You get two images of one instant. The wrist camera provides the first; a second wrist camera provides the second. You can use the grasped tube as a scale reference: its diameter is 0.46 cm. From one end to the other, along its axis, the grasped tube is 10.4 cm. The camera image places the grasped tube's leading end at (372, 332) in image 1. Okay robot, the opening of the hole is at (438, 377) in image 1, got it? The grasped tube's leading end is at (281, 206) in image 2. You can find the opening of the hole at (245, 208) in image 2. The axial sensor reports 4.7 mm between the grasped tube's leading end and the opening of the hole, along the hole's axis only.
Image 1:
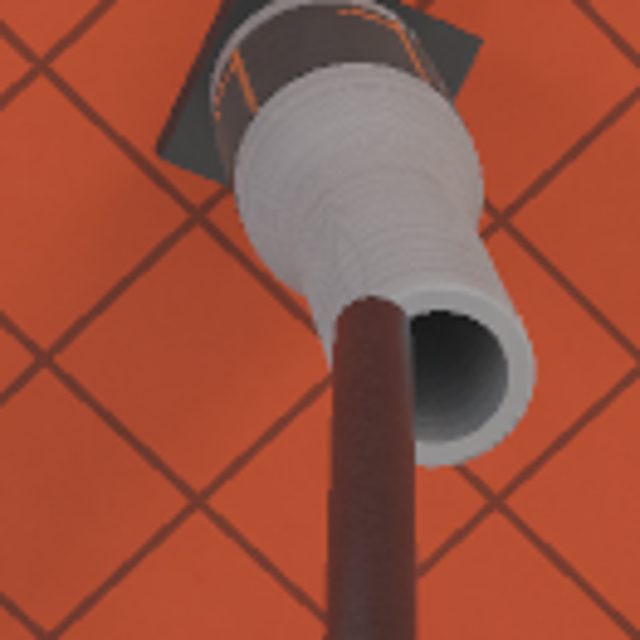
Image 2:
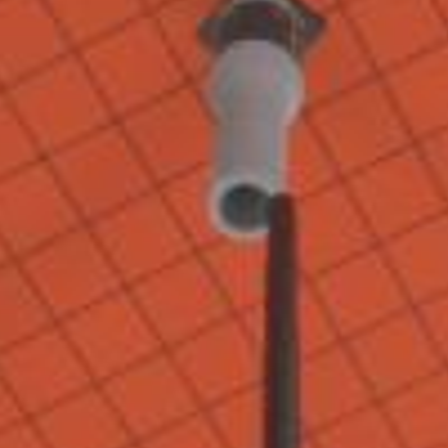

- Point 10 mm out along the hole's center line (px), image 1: (460, 430)
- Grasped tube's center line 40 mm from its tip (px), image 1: (371, 586)
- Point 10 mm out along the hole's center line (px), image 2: (243, 240)
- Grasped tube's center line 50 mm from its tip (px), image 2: (281, 363)
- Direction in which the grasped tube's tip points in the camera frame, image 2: [0.00, -0.33, 0.94]
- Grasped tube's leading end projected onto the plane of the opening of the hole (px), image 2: (282, 191)
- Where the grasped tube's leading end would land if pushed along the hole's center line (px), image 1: (363, 309)
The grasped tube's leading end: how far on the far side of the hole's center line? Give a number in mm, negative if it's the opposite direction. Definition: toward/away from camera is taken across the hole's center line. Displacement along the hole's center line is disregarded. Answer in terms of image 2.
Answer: -3.3
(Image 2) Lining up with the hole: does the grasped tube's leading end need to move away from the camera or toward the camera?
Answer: Away
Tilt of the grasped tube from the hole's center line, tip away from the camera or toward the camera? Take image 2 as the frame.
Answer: Away
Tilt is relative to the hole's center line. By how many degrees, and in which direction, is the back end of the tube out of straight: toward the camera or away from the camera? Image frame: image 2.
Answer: 7°, toward the camera
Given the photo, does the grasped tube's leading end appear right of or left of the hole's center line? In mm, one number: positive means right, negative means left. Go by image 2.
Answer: 5.5
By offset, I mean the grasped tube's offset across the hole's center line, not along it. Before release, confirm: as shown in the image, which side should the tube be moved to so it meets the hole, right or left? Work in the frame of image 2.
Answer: Left
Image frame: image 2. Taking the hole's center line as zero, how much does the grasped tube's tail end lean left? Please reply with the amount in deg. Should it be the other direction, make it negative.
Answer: -1
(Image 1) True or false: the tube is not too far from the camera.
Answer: True
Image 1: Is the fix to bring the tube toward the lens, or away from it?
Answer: Away from the lens, 5.9 mm.
